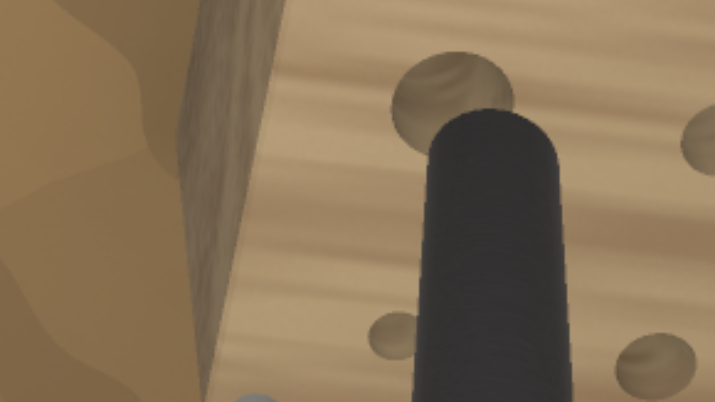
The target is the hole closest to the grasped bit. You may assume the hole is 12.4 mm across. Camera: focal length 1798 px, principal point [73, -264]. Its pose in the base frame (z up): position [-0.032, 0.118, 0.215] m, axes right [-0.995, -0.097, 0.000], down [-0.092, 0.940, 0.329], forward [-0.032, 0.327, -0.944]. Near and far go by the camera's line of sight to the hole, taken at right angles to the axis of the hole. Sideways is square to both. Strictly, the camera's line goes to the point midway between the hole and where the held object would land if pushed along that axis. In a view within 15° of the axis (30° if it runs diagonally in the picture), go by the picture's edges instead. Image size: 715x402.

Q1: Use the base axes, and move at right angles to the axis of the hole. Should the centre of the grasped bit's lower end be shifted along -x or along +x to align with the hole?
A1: +x
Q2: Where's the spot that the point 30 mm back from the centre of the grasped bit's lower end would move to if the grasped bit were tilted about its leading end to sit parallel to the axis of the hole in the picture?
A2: [576, 367]
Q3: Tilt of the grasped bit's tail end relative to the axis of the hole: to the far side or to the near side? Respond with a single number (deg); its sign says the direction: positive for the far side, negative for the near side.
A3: -5.4
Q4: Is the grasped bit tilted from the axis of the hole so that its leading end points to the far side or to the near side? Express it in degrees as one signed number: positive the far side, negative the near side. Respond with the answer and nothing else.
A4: 5.4
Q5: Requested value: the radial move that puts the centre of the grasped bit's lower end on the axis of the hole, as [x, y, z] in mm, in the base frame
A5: [1.7, 0.6, 0.0]
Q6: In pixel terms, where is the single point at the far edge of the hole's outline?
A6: [471, 155]
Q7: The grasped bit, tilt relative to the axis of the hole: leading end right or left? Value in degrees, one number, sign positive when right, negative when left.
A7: 11.3
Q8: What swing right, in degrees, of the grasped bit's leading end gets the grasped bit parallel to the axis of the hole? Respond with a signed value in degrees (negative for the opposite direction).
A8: -11.3
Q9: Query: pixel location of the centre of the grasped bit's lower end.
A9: [492, 158]
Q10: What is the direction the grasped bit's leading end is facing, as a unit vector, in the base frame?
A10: [-0.22, -0.01, -0.98]
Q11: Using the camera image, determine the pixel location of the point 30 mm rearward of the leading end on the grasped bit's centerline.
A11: [492, 358]
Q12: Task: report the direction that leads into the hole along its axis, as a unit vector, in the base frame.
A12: [0.00, 0.00, -1.00]
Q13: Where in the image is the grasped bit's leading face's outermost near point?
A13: [476, 115]
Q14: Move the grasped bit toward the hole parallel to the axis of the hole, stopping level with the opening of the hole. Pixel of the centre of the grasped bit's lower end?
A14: [470, 101]
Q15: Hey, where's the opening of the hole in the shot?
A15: [452, 105]
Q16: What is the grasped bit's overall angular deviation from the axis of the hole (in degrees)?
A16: 12.5 deg
